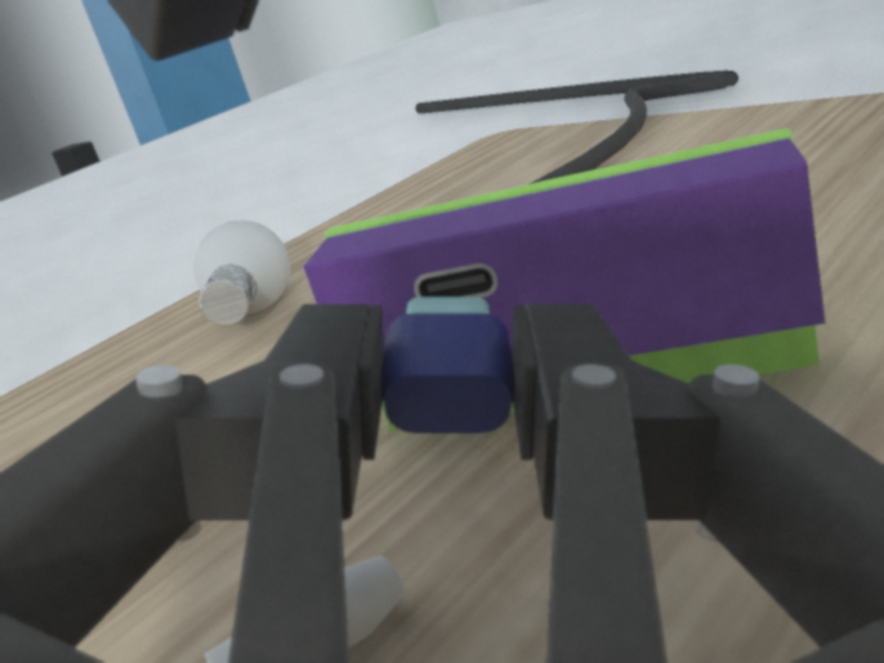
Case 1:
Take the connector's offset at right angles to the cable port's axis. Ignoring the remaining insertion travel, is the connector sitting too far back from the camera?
No.
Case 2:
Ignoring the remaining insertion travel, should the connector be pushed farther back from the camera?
Yes.
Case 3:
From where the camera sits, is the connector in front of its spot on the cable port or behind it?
in front
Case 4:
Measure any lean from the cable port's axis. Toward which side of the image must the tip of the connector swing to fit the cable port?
Right
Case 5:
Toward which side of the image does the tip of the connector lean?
Left
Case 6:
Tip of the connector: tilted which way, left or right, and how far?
8.0° to the left
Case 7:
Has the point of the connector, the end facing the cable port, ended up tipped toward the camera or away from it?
Away from it
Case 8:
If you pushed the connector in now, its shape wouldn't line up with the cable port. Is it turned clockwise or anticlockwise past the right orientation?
It's turned clockwise past it.
